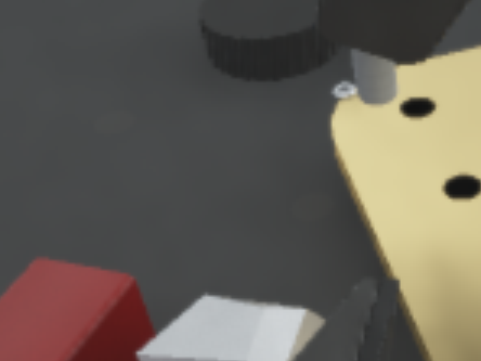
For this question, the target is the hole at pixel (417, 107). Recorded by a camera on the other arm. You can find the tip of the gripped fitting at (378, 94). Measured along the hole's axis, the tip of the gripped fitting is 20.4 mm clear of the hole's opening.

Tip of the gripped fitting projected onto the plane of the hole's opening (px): (391, 189)
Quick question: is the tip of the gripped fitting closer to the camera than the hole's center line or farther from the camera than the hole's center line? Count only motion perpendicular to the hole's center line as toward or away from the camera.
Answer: Closer
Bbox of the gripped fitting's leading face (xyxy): [358, 82, 398, 106]
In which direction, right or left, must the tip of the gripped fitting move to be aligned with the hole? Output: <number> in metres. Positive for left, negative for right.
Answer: -0.0065
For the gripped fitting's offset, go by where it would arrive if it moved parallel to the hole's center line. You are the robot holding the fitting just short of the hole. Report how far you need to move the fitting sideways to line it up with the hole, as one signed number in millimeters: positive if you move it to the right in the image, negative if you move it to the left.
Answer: +6.5 mm
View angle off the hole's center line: 54 degrees
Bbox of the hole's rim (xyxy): [400, 97, 435, 117]
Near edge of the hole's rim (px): (419, 117)
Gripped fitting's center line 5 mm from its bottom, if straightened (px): (374, 68)
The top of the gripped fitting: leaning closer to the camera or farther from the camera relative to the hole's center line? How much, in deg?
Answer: Hard to tell from this view: probably between 7 degrees closer and 22 degrees farther. I'd look again from closer, or from another side.
